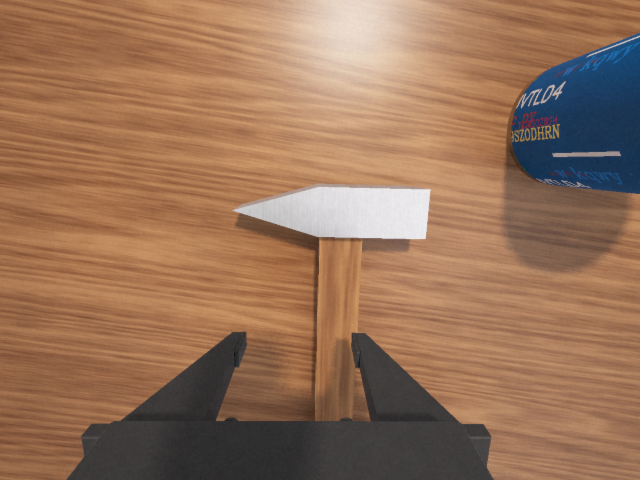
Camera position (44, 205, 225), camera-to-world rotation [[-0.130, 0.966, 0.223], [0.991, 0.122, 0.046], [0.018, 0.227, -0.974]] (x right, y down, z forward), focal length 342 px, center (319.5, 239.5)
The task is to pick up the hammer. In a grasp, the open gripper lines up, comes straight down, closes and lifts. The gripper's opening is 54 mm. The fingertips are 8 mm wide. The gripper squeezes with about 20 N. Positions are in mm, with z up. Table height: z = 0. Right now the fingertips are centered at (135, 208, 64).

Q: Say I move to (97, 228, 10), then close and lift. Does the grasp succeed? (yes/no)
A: yes

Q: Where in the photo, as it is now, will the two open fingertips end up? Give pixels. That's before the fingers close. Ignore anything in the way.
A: (298, 246) and (381, 247)

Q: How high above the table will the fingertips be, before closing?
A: 10 mm

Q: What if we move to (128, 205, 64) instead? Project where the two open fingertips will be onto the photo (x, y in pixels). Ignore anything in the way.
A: (241, 326) and (346, 326)
